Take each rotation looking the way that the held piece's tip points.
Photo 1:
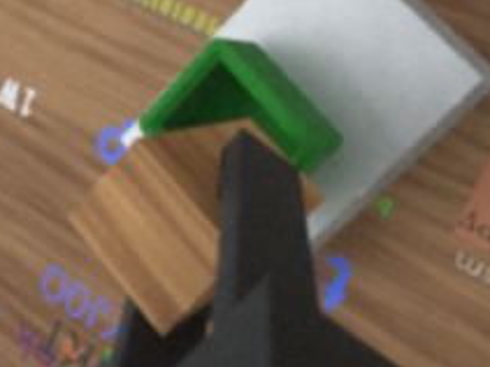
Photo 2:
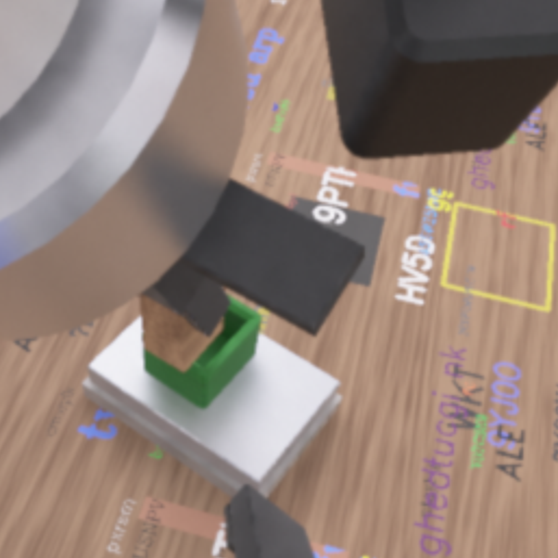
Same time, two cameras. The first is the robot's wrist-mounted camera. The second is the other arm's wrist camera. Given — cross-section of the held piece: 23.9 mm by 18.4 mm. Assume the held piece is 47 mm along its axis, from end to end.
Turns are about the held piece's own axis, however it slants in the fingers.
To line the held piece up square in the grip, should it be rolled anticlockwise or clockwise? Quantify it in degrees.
0 degrees
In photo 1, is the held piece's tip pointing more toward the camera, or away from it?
Away
